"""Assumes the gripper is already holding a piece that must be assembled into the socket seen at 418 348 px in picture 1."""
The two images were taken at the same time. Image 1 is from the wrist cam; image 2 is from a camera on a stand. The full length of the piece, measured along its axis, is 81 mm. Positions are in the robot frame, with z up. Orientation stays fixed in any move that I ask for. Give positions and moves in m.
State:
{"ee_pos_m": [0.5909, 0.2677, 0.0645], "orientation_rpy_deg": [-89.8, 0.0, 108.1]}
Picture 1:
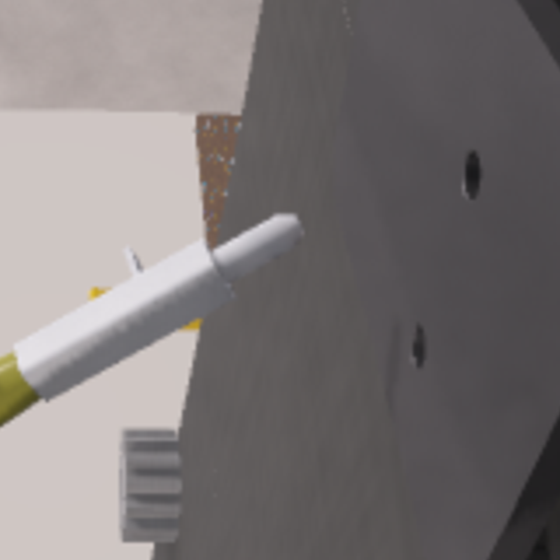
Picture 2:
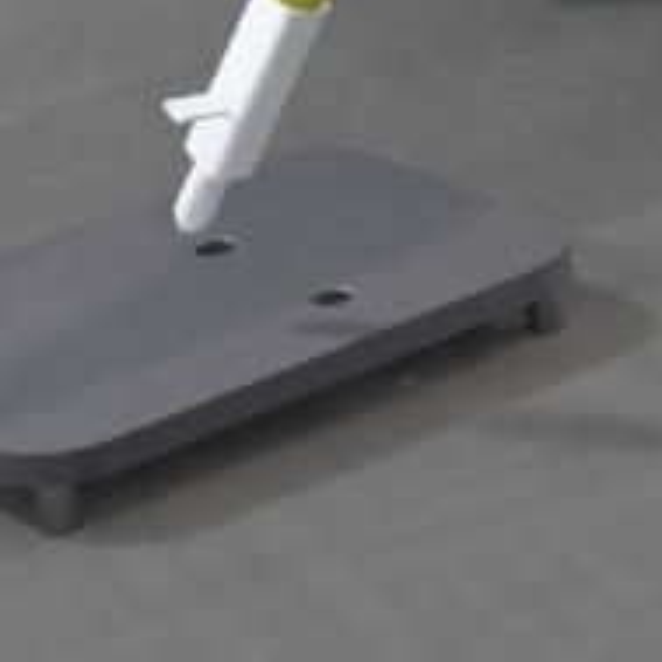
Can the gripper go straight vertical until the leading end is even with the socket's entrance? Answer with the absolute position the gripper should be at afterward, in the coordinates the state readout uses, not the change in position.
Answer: [0.5909, 0.2677, 0.0521]
